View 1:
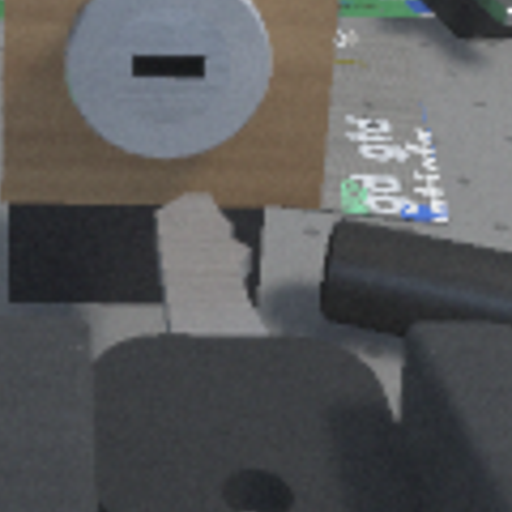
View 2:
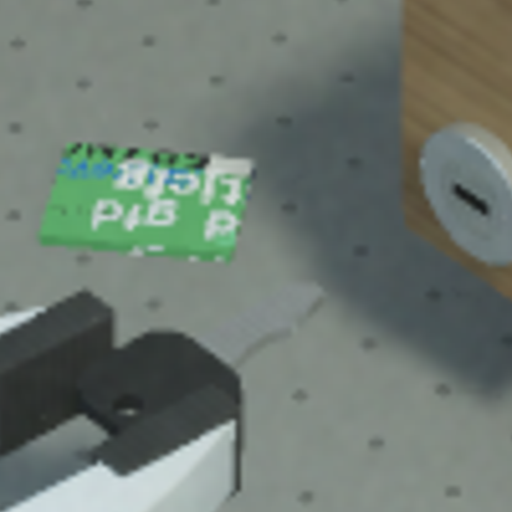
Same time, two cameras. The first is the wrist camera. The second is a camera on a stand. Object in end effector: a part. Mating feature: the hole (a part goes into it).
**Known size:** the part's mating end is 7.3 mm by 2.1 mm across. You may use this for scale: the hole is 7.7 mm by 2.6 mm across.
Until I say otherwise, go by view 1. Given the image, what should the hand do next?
It's lined up and straight, so guide it straight in.
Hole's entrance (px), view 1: (168, 66)
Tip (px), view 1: (196, 206)
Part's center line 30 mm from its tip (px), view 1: (243, 453)
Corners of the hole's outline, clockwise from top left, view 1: (133, 54), (205, 55), (204, 78), (132, 76)
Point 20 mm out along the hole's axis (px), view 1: (185, 152)
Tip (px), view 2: (320, 293)
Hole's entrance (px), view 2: (471, 199)
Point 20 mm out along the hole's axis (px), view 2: (371, 261)
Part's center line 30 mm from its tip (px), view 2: (158, 394)
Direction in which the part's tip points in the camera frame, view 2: [0.67, -0.52, 0.53]
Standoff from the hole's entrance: 30 mm
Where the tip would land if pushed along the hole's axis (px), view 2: (471, 198)
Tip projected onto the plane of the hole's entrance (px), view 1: (169, 65)
